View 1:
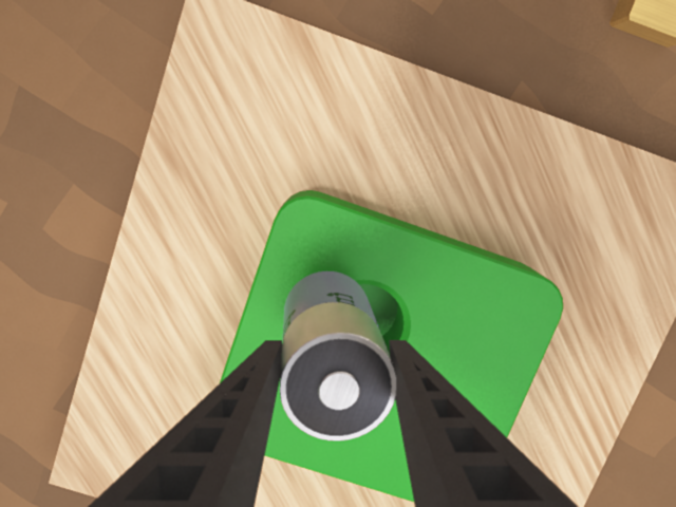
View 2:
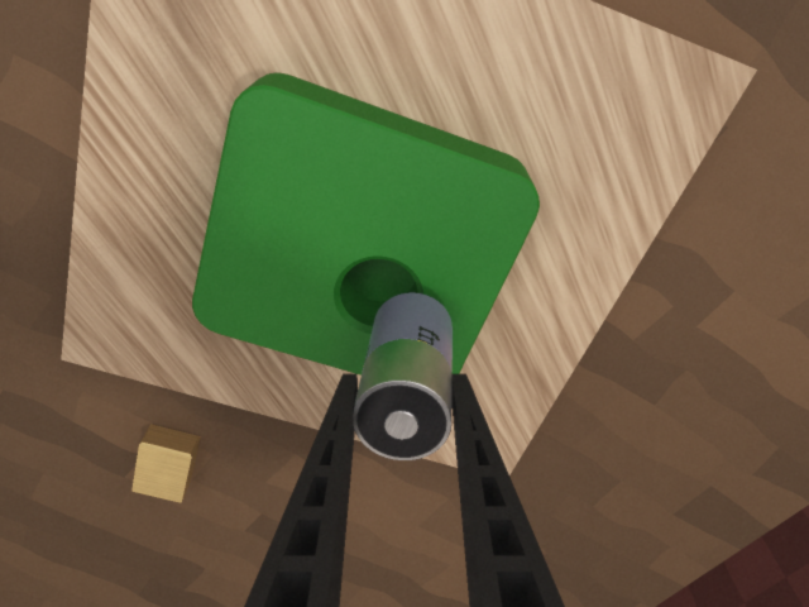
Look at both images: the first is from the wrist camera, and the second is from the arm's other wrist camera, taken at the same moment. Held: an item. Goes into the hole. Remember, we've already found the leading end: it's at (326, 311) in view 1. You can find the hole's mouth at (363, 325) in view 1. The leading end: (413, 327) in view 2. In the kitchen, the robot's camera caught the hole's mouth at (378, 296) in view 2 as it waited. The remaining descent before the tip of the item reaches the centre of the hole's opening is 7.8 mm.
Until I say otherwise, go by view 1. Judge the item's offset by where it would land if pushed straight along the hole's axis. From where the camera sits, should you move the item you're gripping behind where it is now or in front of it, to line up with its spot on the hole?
Behind

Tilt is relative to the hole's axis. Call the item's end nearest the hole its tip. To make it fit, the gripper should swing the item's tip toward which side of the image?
Right

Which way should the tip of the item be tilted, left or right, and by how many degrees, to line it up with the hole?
Right, 3 degrees

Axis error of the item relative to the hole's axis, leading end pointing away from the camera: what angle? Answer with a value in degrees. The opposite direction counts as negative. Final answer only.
-3

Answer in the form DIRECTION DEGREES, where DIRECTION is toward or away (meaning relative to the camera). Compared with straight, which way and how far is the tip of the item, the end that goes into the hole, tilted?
toward 3
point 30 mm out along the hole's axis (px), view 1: (369, 361)
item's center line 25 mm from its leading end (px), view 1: (331, 344)
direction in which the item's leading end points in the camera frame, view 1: [-0.07, -0.24, 0.97]
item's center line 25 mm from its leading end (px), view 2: (408, 369)
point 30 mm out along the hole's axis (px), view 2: (373, 346)
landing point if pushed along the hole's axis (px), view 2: (413, 315)
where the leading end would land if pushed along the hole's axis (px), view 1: (326, 304)

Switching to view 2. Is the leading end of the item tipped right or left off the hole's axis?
right

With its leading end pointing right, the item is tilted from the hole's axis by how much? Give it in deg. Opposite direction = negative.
3
